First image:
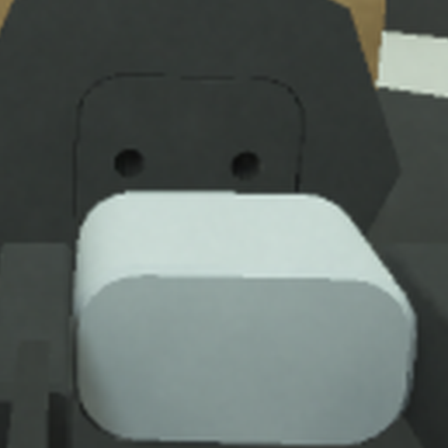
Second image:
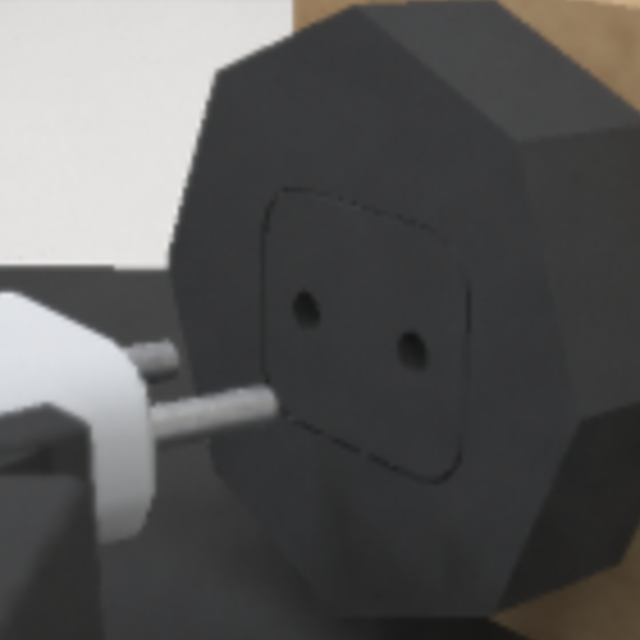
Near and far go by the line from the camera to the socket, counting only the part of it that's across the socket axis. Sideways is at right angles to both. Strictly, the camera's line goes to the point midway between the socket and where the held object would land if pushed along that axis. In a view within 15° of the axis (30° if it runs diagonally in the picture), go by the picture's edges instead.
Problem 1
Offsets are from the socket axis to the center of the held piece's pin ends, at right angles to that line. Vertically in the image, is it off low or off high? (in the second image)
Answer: Low

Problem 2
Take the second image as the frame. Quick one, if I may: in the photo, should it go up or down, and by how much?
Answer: Up, 2.0 mm

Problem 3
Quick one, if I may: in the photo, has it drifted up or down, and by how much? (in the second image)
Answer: Down, 2.0 mm
